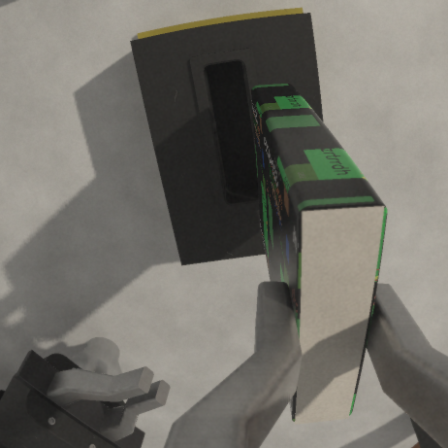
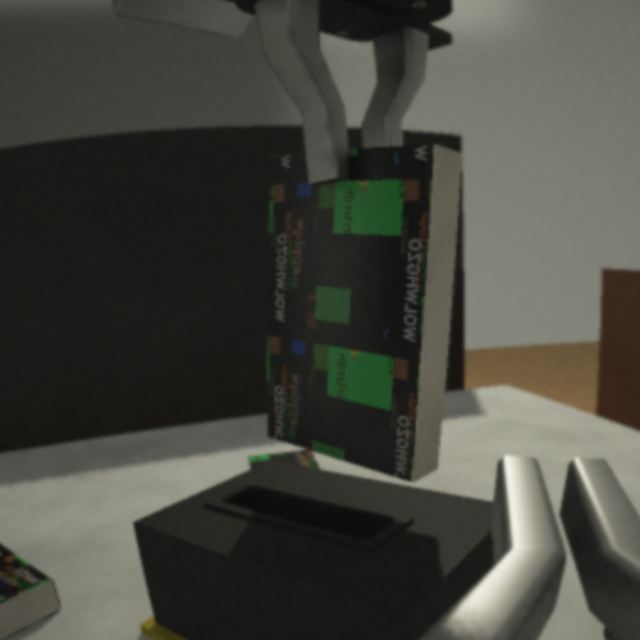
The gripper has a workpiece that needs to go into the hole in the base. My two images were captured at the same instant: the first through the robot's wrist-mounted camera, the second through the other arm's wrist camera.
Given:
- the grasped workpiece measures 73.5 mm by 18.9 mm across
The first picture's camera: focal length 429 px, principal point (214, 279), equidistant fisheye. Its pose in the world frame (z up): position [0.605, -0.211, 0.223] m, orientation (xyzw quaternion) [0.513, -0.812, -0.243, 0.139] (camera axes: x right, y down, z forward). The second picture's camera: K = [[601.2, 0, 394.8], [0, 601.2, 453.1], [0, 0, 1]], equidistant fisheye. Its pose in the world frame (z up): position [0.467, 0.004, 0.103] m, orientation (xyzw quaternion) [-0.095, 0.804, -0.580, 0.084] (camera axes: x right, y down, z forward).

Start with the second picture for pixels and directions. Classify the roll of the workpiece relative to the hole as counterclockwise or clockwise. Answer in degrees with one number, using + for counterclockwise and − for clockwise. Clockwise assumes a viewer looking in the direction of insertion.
-4
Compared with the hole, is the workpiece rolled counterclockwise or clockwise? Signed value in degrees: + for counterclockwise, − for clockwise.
-4
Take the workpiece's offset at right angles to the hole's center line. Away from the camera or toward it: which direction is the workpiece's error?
Away from the camera.
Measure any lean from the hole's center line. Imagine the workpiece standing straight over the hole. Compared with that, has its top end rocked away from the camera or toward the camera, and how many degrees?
Toward the camera, 3 degrees.
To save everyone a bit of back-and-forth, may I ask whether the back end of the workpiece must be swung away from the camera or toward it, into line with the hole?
Away
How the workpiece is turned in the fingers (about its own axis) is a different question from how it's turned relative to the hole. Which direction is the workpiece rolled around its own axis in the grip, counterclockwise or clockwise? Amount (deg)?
Counterclockwise, 6°
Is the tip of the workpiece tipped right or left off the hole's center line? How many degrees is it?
Left, 4°
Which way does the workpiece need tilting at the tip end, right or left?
Right
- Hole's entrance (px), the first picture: (234, 135)
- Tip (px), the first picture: (276, 161)
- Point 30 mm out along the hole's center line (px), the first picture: (236, 150)
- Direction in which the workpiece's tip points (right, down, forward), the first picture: [0.00, -0.61, 0.79]
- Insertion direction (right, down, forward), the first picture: [0.02, -0.54, 0.84]
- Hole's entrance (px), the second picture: (302, 509)
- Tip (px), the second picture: (346, 451)
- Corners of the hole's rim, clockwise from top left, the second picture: (219, 500), (251, 485), (396, 518), (367, 539)
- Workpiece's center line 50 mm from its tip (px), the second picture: (351, 325)
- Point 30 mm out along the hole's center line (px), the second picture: (296, 435)
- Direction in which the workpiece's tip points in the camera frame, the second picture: [-0.06, 0.94, 0.35]
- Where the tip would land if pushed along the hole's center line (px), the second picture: (349, 498)
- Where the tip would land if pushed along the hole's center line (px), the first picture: (272, 150)
